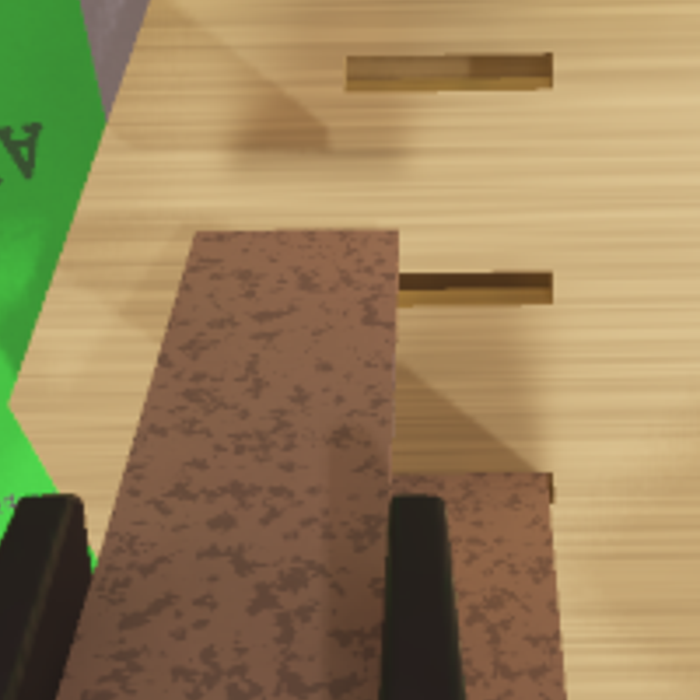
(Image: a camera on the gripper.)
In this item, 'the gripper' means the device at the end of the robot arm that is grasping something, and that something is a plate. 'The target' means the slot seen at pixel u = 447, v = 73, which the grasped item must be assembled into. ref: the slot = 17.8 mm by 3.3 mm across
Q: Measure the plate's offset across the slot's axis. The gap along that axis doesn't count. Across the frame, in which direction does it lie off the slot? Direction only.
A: left

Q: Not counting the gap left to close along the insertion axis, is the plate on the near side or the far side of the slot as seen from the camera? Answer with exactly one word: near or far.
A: far

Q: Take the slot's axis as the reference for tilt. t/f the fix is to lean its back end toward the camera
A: true

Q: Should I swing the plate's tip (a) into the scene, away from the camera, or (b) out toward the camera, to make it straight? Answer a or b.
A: a
